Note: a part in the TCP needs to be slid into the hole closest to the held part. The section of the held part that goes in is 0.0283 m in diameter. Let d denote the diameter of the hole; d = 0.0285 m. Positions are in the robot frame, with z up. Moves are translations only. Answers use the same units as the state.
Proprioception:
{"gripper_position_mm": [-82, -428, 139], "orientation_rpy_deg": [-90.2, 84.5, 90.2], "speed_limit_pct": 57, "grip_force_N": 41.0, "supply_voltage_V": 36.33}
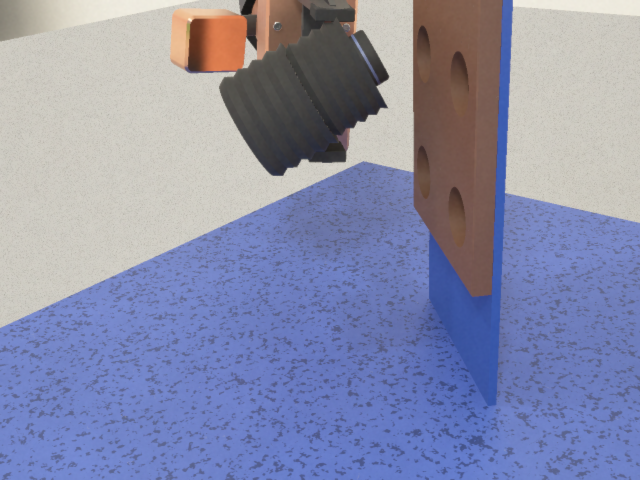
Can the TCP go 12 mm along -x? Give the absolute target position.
[-94, -428, 139]
